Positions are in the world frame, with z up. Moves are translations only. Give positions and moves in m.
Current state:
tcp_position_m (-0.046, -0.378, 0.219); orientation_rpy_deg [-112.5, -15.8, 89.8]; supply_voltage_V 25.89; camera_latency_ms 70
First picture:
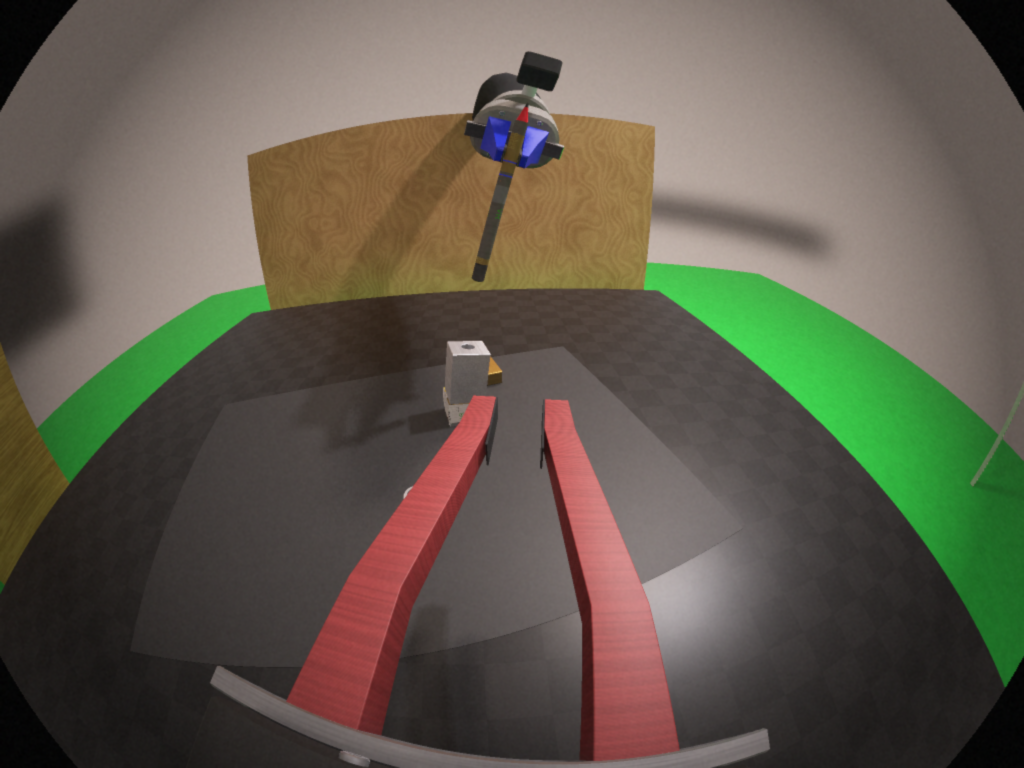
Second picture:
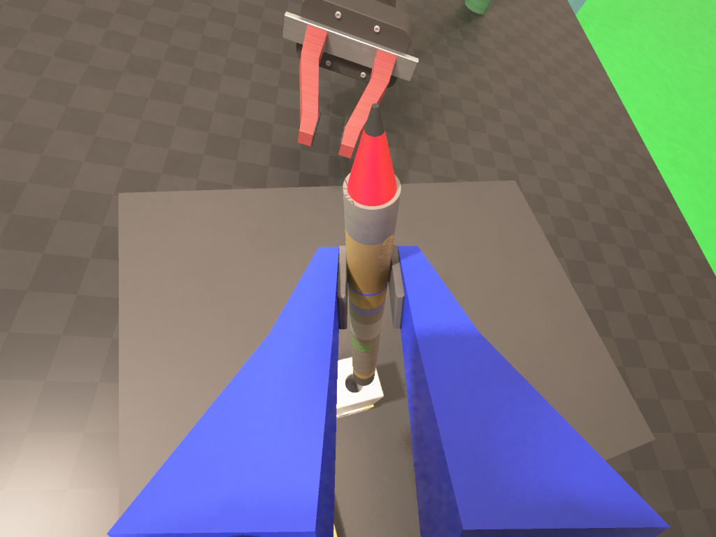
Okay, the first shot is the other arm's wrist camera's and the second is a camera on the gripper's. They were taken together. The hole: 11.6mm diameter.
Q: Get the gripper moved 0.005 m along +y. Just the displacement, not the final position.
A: (0.000, 0.005, 0.000)
